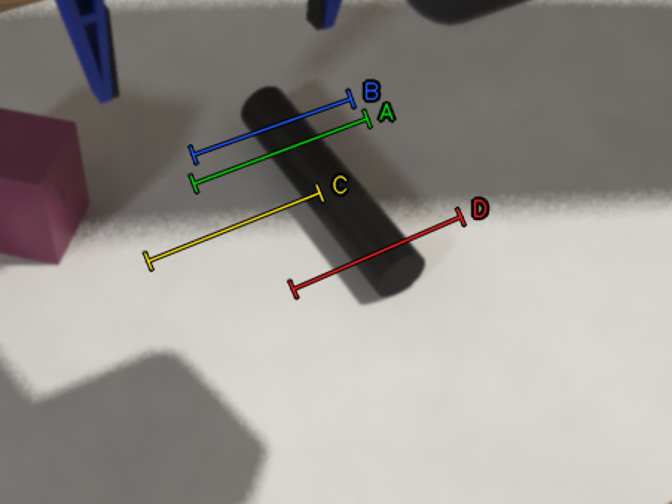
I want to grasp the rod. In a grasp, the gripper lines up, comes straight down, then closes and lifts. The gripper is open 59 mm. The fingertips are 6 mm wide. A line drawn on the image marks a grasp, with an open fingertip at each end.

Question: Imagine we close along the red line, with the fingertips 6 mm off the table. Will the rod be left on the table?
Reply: No.
